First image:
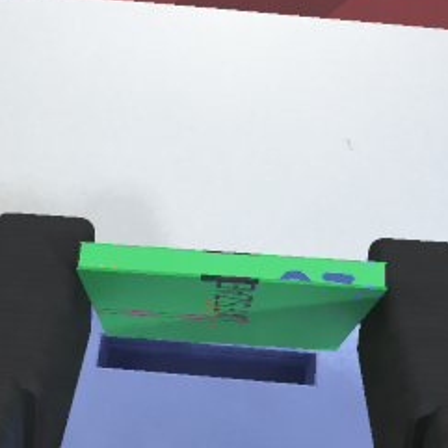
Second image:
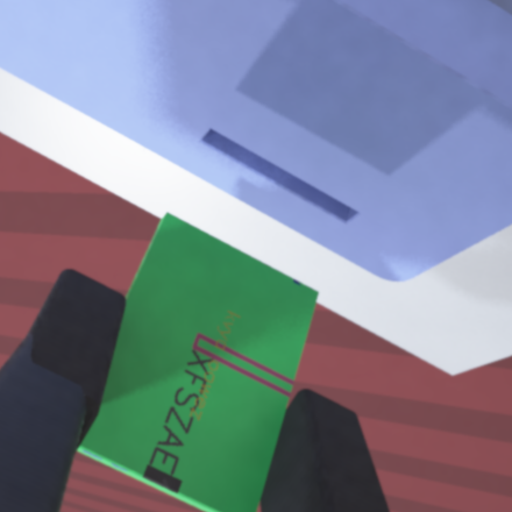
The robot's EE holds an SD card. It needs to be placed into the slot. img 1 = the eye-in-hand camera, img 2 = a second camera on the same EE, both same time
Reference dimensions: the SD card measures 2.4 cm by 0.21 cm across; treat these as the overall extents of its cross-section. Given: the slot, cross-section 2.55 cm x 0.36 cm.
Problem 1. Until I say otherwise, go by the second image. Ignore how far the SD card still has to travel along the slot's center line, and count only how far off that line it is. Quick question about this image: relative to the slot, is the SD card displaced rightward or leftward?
It's displaced leftward.
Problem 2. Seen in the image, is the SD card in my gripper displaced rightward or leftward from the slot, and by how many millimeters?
Leftward, 1.4 mm
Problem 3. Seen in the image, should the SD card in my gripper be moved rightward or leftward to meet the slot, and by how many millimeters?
Rightward, 1.4 mm
